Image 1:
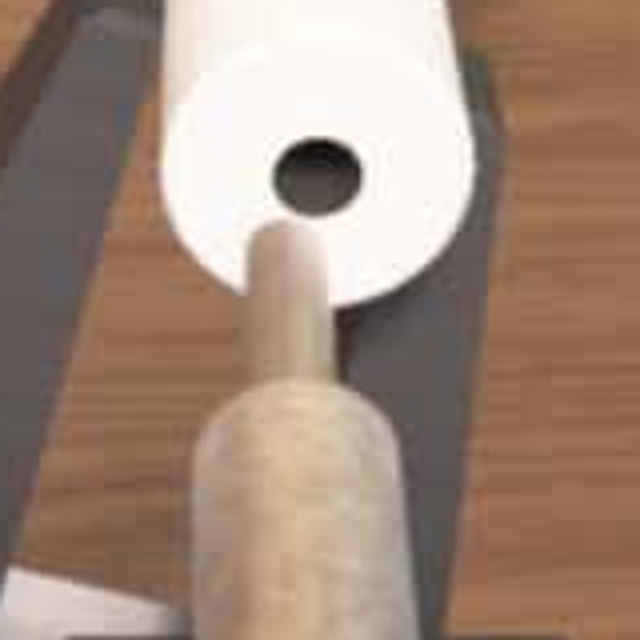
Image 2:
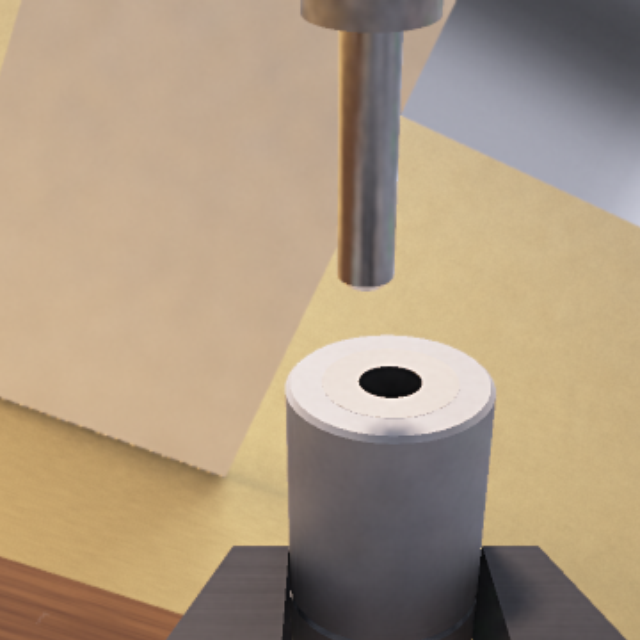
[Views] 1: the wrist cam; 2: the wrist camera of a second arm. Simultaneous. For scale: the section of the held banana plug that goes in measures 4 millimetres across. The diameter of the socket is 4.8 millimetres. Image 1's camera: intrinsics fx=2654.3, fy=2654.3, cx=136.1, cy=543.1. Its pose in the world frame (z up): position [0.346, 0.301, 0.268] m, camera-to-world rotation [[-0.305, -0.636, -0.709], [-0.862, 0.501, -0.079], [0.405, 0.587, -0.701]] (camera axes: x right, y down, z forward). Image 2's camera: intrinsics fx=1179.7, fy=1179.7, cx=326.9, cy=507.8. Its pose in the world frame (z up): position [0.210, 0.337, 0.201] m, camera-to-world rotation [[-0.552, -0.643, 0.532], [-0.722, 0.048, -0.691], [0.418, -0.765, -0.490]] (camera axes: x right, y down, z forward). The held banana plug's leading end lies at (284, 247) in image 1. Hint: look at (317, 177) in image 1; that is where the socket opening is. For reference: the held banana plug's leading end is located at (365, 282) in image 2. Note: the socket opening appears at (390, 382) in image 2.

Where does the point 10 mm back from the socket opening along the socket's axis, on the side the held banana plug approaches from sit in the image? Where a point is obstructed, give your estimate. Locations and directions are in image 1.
(326, 277)
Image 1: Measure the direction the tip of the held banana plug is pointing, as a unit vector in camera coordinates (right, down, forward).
[0.02, -0.60, 0.80]
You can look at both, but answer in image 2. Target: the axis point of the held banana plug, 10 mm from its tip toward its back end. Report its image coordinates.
(368, 142)
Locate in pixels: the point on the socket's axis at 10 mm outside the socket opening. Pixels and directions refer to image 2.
(395, 256)
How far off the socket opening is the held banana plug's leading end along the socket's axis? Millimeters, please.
8.1 mm
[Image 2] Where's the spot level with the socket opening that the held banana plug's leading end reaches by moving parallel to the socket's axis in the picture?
(363, 382)
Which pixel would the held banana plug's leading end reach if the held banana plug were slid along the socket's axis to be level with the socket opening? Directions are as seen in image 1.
(279, 168)
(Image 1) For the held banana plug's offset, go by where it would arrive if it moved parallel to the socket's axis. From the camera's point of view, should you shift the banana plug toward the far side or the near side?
The far side
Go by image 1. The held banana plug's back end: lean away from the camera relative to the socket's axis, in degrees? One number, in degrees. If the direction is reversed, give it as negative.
1
